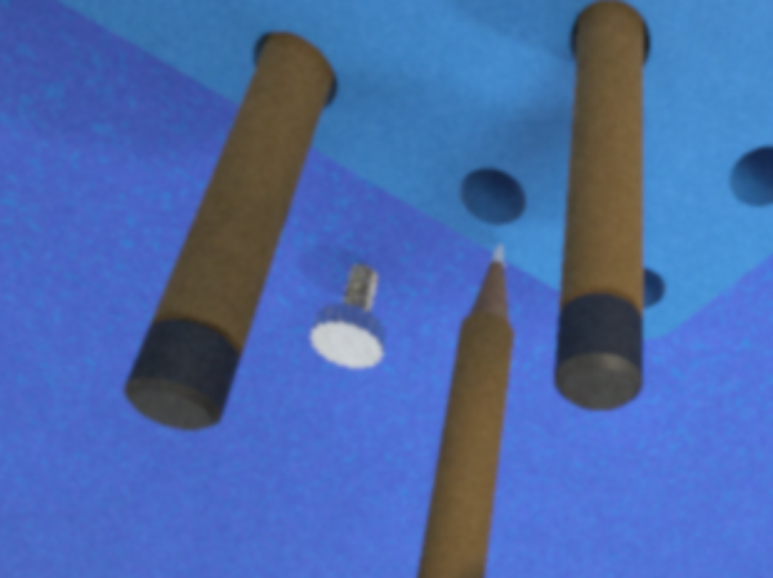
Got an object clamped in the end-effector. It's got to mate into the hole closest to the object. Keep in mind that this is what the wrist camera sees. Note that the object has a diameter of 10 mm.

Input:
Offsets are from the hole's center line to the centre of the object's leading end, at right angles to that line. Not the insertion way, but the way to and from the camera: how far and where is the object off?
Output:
10 mm too far from the camera
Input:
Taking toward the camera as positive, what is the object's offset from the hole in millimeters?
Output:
-10 mm
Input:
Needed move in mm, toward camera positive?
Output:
10 mm
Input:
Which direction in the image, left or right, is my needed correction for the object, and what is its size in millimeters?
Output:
Left, 2 mm
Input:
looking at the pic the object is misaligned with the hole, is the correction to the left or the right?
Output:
to the left
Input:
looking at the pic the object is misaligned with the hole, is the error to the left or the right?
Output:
to the right
